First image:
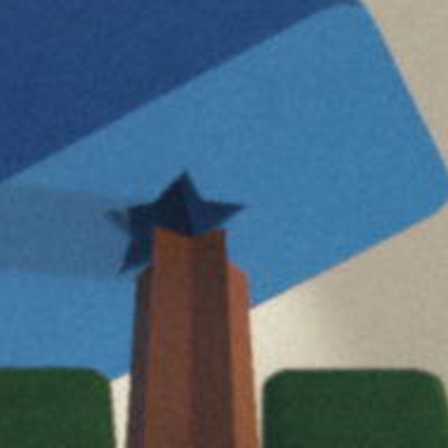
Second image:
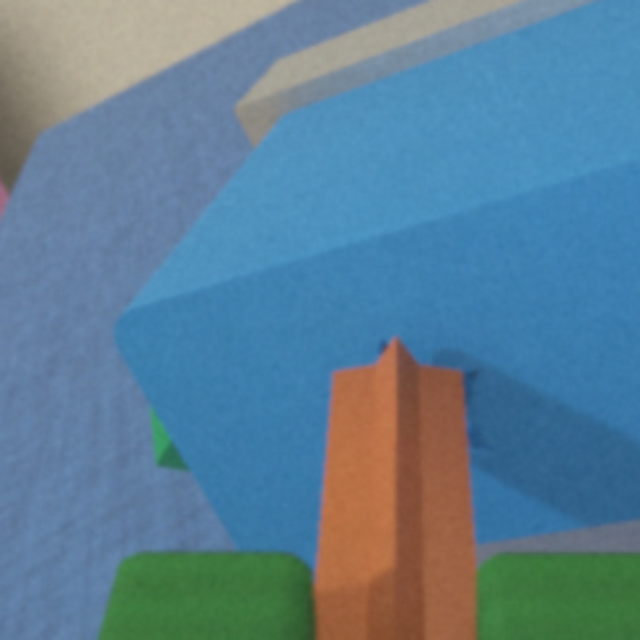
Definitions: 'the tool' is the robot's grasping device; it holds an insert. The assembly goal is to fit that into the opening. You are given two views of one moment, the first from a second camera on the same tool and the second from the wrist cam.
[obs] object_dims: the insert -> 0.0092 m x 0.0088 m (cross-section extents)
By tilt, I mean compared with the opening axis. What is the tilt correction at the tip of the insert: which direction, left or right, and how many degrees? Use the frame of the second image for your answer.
Right, 14°

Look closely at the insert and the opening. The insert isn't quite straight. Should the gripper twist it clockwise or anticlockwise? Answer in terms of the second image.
anticlockwise

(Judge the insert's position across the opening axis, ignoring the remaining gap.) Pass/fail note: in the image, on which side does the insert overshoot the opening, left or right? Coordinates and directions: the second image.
Left

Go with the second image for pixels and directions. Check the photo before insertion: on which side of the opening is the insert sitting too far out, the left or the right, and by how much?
The left, 2.0 mm

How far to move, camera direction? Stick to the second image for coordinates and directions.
2.6 mm away from the camera.

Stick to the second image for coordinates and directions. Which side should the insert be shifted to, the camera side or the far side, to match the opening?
The far side, 2.6 mm.
